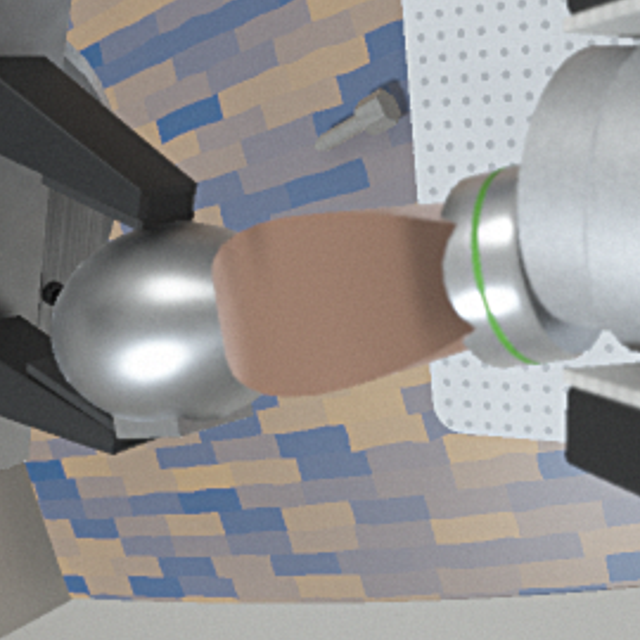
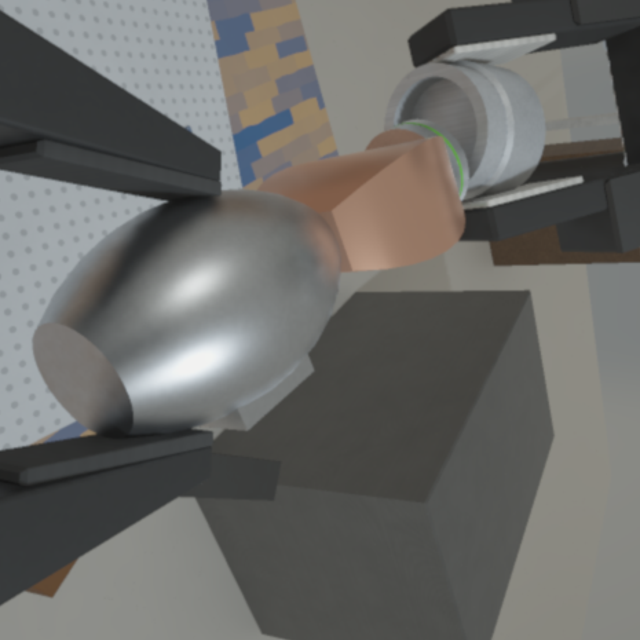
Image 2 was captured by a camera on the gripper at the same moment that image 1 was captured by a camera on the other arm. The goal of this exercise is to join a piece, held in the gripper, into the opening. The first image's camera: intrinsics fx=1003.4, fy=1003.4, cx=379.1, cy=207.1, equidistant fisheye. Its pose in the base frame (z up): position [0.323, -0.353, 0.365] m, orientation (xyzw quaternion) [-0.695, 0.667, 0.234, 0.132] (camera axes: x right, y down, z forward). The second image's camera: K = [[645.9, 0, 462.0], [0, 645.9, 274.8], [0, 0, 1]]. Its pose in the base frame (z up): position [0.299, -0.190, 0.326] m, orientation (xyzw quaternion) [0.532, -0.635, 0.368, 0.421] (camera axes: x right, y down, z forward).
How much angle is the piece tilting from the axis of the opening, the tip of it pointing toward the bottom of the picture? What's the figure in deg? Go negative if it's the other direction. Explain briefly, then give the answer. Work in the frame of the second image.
Tip at (426, 167)
50 mm back along its center line: (275, 261)
If it were straight, that would be at (228, 176)
The difference has a component of 84.5 px toward the bottom of the picture
At about 6.48 px/mm, that's 84.5 / 6.48 = 13.0 mm
Its rear end leans asin(13.0 / 50) = 15° that way, so its tip points toward the top of the picture
Answer: -15
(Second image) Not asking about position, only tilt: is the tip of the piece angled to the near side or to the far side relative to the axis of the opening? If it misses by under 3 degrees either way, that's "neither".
Far side
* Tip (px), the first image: (566, 257)
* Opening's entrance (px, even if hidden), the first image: (597, 185)
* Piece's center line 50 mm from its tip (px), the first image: (235, 314)
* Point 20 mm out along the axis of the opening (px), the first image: (444, 169)
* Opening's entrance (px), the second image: (433, 130)
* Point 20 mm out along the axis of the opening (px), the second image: (371, 128)
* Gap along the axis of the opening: 3.5 mm
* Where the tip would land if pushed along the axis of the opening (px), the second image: (435, 167)
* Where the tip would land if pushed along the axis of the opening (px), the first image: (595, 261)
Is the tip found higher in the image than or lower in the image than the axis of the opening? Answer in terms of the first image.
Lower
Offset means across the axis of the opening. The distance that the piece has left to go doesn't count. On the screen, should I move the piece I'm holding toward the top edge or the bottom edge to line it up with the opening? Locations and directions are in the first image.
top
